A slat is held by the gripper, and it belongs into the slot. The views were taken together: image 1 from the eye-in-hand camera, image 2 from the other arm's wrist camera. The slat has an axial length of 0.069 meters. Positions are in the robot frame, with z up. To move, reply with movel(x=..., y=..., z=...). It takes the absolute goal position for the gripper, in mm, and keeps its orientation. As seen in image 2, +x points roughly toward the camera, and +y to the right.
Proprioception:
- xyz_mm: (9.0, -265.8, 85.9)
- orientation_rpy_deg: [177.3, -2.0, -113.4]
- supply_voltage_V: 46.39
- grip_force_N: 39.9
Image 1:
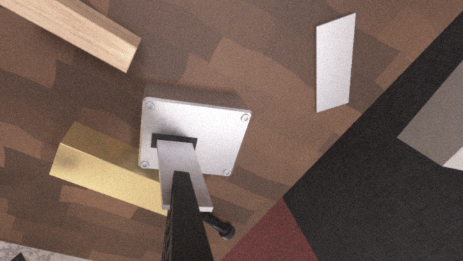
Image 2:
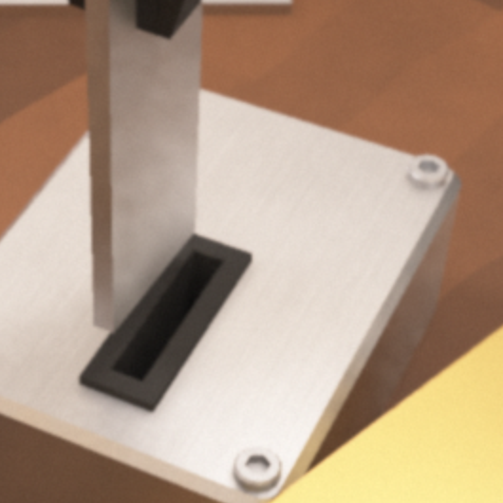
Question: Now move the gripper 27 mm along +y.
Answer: movel(x=9.0, y=-238.8, z=85.9)
